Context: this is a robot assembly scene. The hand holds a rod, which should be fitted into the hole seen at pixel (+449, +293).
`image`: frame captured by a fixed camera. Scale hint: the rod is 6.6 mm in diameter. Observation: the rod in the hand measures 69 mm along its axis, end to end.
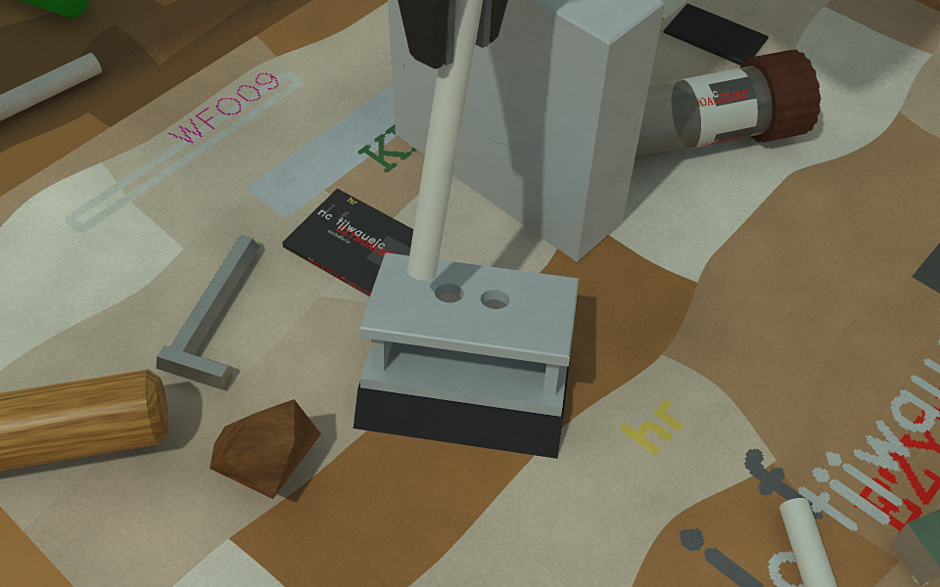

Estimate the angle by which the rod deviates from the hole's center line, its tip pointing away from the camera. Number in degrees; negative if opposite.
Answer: -8

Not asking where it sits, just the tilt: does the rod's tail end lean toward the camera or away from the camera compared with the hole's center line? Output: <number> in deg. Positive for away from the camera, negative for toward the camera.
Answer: 8

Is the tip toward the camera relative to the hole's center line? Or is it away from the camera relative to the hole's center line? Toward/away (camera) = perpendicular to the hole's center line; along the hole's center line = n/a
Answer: toward

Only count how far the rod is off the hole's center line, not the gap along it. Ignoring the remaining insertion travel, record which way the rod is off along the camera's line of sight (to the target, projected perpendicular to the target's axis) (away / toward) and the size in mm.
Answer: Toward, 6.8 mm

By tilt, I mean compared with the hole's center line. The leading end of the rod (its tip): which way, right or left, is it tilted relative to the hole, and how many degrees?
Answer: Left, 6°

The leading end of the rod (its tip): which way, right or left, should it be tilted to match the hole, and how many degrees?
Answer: Right, 6°
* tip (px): (421, 272)
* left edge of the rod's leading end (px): (407, 270)
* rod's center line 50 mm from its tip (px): (455, 64)
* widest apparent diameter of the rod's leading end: 29 px
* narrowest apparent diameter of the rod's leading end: 15 px
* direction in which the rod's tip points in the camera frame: [-0.16, 0.83, 0.53]
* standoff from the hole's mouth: 11.7 mm
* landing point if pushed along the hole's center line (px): (420, 310)
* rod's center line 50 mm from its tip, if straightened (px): (426, 76)
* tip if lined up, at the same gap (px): (451, 254)
